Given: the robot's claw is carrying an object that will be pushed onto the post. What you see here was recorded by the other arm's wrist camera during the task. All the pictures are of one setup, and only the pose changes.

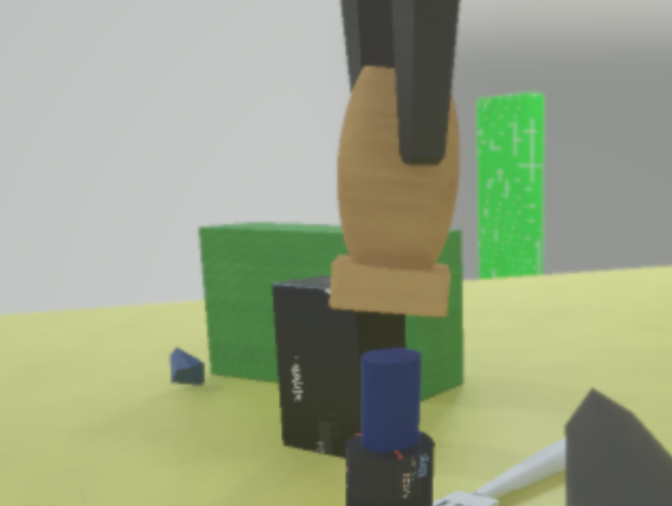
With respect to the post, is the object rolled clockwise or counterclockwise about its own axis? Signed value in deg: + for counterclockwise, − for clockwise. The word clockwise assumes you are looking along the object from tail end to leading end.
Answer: -21
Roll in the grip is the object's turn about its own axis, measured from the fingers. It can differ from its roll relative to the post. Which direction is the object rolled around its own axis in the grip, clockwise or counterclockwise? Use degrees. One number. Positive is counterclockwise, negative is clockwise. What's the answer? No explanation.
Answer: -21
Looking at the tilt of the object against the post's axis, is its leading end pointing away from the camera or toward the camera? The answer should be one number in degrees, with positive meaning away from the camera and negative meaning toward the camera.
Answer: -8
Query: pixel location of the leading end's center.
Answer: [389, 305]
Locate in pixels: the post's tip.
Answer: [392, 355]
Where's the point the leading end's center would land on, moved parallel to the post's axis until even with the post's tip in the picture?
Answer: [389, 353]
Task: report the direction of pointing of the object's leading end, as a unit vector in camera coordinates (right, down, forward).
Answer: [-0.10, 0.97, 0.23]

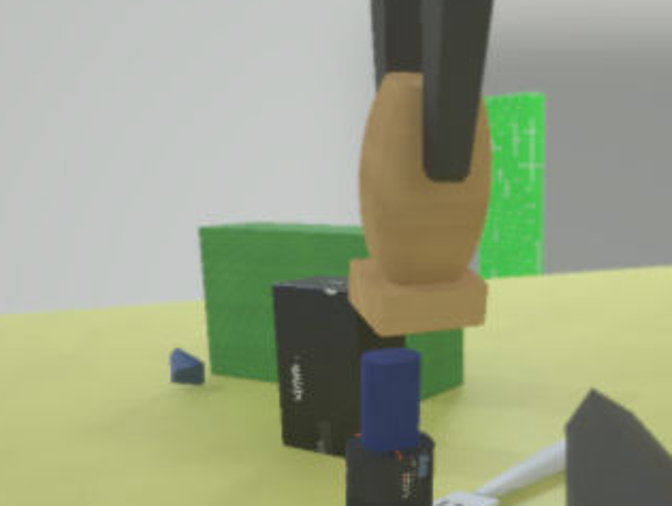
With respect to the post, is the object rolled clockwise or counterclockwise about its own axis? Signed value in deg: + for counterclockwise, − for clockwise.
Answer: 2
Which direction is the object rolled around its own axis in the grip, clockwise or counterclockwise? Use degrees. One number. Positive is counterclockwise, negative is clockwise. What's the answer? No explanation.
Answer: 7
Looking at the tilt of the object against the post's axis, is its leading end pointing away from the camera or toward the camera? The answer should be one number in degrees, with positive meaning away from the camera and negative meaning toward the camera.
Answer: 7
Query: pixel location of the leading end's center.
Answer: [416, 312]
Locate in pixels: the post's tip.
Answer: [392, 355]
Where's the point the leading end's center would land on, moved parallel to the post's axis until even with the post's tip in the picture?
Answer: [415, 359]
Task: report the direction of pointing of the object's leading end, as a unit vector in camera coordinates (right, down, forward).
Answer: [-0.12, 0.87, 0.47]

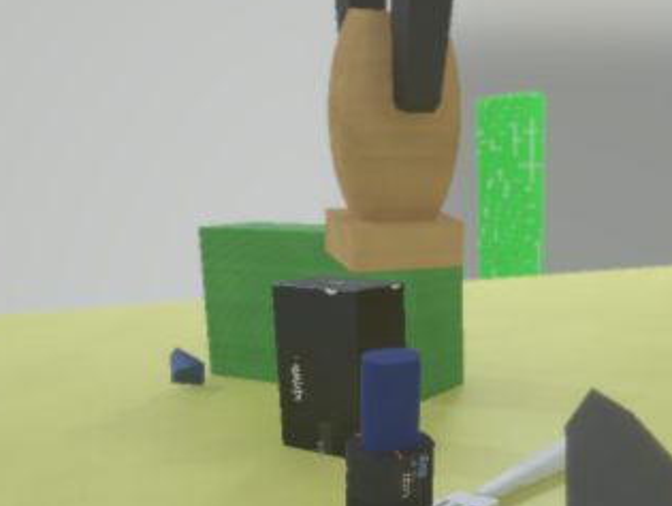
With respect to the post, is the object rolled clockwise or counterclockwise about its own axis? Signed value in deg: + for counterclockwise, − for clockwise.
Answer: 0
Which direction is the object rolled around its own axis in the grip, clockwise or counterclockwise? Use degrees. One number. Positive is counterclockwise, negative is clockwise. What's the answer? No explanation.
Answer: 0
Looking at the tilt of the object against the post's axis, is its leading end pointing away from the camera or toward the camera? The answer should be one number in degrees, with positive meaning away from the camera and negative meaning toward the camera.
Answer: 0
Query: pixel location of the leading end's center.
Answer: [393, 258]
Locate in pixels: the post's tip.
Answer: [392, 355]
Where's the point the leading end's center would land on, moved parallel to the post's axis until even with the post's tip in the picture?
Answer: [391, 356]
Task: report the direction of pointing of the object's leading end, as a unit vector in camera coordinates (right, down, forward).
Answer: [-0.06, 0.93, 0.37]

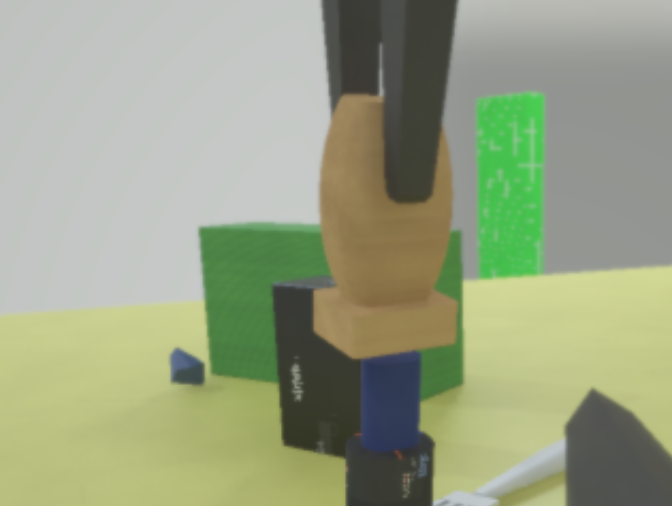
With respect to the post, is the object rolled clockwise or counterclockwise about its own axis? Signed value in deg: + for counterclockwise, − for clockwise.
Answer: 9
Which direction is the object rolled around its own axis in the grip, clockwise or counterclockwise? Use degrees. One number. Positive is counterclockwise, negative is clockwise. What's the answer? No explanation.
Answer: 9
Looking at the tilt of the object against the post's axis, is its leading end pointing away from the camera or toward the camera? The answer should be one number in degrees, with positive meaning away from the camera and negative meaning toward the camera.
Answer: 0
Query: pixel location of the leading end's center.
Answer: [384, 337]
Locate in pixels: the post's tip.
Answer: [392, 355]
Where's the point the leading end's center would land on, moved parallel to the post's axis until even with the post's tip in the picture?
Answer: [384, 365]
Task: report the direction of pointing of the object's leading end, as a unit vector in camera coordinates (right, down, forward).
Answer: [-0.07, 0.92, 0.37]

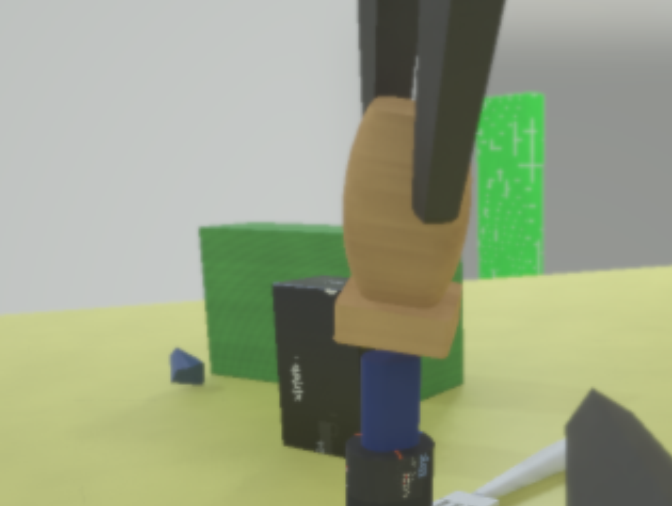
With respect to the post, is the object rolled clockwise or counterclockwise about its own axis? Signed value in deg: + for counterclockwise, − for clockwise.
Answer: -31
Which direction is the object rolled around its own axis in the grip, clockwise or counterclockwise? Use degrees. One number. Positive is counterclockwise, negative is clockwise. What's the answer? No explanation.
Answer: -31
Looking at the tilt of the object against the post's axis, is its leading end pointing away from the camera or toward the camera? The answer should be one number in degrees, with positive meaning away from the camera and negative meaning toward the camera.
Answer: 9
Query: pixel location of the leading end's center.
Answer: [398, 330]
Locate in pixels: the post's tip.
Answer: [392, 355]
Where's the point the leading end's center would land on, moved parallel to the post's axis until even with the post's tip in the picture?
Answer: [398, 354]
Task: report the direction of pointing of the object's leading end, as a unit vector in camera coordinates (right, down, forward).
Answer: [-0.13, 0.85, 0.50]

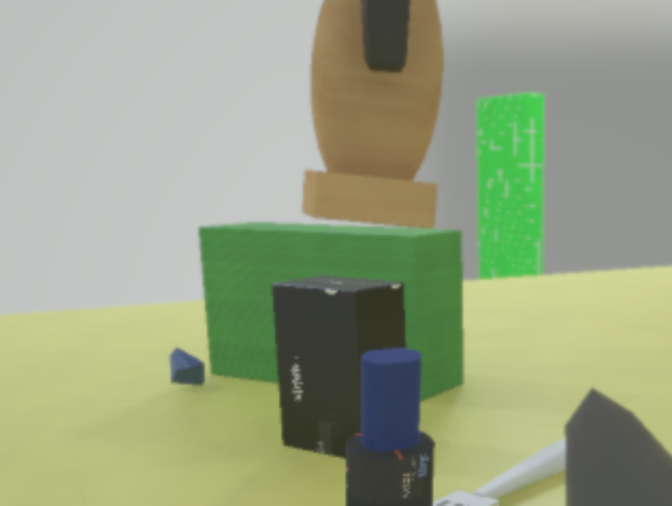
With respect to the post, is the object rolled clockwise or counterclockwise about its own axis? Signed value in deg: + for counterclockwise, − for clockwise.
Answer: -8
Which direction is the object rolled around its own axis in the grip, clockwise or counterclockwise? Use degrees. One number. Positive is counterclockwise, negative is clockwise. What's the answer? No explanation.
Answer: 3
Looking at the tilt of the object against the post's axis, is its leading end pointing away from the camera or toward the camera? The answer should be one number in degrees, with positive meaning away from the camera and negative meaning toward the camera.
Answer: -9
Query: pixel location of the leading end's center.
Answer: [366, 220]
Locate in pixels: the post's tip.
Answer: [392, 355]
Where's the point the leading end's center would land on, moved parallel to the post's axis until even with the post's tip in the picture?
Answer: [365, 357]
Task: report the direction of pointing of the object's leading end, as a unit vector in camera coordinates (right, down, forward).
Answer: [-0.10, 0.97, 0.21]

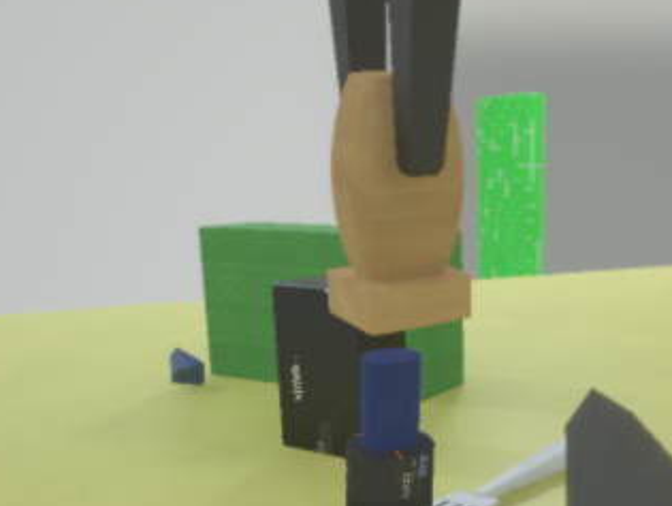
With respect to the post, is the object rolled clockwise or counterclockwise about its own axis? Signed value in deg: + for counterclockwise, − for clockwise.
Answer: 10
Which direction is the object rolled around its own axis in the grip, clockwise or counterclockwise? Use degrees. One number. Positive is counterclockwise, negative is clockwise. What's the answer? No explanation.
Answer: 10
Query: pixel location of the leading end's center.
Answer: [400, 314]
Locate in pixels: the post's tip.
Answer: [392, 355]
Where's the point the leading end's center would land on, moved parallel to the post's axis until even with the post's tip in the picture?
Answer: [399, 362]
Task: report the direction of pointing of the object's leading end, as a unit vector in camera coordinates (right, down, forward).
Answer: [-0.03, 0.93, 0.38]
